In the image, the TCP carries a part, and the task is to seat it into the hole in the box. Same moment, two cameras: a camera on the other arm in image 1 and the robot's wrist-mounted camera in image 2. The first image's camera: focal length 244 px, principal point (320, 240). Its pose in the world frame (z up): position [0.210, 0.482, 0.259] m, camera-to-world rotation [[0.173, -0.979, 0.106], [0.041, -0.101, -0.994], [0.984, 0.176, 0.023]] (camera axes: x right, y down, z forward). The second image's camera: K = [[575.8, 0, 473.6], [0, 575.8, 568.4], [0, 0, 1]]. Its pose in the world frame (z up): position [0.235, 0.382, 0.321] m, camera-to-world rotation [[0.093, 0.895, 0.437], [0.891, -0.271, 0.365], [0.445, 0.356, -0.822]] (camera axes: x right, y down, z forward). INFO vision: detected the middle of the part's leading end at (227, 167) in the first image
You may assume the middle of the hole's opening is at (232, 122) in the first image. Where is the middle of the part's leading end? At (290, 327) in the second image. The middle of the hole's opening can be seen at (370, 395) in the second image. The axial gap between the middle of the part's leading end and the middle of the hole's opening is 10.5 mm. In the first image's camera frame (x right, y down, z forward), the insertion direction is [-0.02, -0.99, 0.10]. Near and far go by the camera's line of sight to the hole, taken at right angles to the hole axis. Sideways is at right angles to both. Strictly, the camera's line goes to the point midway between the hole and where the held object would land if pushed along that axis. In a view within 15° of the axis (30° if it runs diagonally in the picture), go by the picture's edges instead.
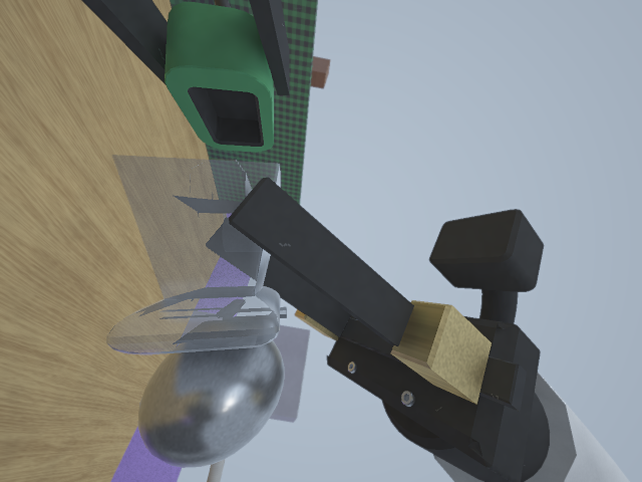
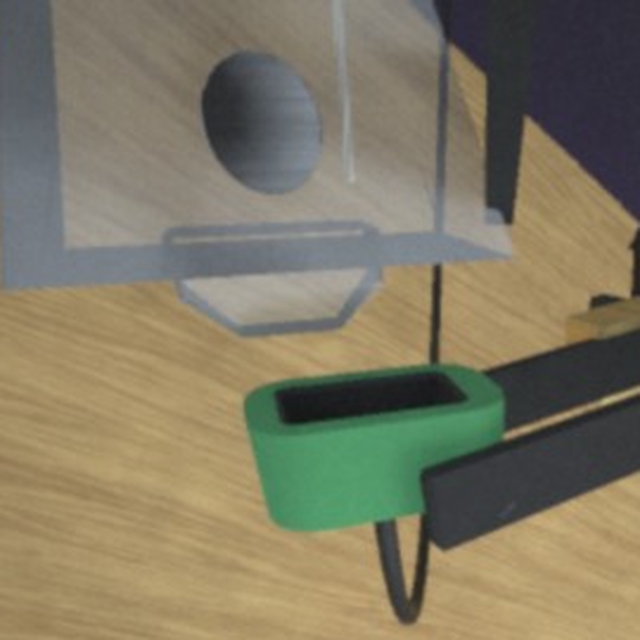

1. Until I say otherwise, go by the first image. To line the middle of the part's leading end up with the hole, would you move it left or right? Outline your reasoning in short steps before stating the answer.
Tip at (227, 167), hole at (232, 122)
Gap along the axis ≈ 10.5 mm
Pushed straight in, it lands at (228, 139)
Its miss has a component of 4.0 px left
Scale that way ≈ 3.27 px/mm
Offset = 4.0 / 3.27 = 1.2 mm
Final answer: right
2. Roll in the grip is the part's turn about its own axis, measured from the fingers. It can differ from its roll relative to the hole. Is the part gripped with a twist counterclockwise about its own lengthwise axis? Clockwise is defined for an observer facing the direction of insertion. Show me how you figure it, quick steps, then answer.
Across its tip, its midline runs from (215, 167) to (240, 168)
Square in the fingers, that would run from (214, 165) to (240, 170)
So it's rolled about 20° counterclockwise
Final answer: yes
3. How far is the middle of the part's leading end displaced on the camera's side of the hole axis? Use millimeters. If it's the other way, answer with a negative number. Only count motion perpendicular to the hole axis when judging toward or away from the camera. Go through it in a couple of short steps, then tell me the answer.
The first image: tip at (227, 167), hole at (232, 122)
The second image: tip at (290, 327), hole at (370, 395)
Let g be the gap along the axis, d the offset away from the first image's camera, and s the offset to the right in the first image
s ≈ -1.2 mm
In the first image it looks 14.4 mm out along the axis: 0.86 g + 0.5 d = 14.4
In the second image it looks -10.6 mm across the axis (right is positive): -1.0 d - 0.03 s = -10.6
Solving: g = 10.6 mm, d = 10.6 mm
Final answer: -10.6
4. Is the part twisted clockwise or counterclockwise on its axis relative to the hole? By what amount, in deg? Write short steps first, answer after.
Across its tip, its midline runs from (215, 167) to (240, 168)
Matched to the hole, that would run from (215, 167) to (240, 168)
So it's rolled about 0°
Final answer: 0 degrees
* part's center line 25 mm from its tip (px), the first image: (226, 239)
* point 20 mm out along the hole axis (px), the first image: (231, 185)
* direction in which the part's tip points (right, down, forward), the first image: [-0.02, -0.99, 0.10]
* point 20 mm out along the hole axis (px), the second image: (354, 254)
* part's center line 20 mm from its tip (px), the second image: (260, 164)
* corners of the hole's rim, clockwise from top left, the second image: (278, 390), (437, 371), (466, 400), (286, 424)
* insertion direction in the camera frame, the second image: [0.01, 0.81, 0.59]
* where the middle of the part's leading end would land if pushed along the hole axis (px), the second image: (302, 396)
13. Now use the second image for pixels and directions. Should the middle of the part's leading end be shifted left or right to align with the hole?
right
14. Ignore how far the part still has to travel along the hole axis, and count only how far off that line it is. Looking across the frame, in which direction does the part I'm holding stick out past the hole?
To the left.
